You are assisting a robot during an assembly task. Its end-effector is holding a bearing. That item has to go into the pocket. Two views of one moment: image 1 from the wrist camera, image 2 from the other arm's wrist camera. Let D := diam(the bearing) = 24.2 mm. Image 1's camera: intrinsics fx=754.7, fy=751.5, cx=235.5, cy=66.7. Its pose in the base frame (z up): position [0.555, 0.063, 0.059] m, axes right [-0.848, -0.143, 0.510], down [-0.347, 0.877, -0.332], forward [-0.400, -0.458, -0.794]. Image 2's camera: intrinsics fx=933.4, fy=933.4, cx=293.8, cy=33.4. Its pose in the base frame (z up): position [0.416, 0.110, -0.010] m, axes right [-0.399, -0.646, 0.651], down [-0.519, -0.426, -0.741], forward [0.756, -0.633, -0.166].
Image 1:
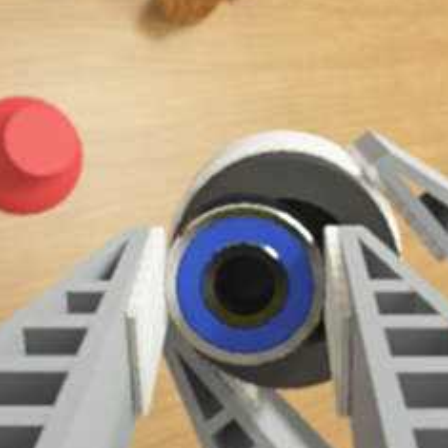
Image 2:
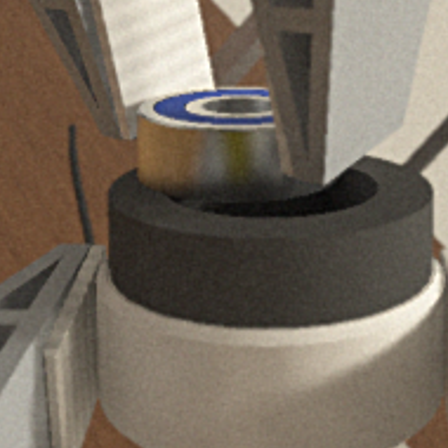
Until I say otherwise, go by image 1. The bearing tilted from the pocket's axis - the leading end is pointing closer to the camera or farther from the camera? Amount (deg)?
0°

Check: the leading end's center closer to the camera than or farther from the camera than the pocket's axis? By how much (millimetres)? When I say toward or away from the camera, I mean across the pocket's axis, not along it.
closer, 0.8 mm

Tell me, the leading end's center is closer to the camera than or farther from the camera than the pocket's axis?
closer

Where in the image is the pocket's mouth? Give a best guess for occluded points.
x=283, y=274

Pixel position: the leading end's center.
x=245, y=268

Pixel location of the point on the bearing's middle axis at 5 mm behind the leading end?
x=245, y=278

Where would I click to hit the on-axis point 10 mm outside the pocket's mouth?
x=284, y=296

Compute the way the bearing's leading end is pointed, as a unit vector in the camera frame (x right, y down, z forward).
[0.04, -0.04, 1.00]

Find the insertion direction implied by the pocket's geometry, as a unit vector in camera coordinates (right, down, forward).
[0.05, -0.04, 1.00]

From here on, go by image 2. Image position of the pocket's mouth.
x=271, y=184

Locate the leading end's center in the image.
x=239, y=171

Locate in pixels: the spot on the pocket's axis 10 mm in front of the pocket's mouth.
x=271, y=99

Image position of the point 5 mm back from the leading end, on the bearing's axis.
x=239, y=130

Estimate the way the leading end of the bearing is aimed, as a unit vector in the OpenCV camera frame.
[-0.01, 0.99, 0.13]

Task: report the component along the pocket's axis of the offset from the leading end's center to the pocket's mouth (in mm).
0.3 mm

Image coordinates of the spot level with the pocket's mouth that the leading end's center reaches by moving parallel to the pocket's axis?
x=239, y=174

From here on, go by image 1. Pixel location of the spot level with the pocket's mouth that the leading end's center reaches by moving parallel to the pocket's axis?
x=245, y=268
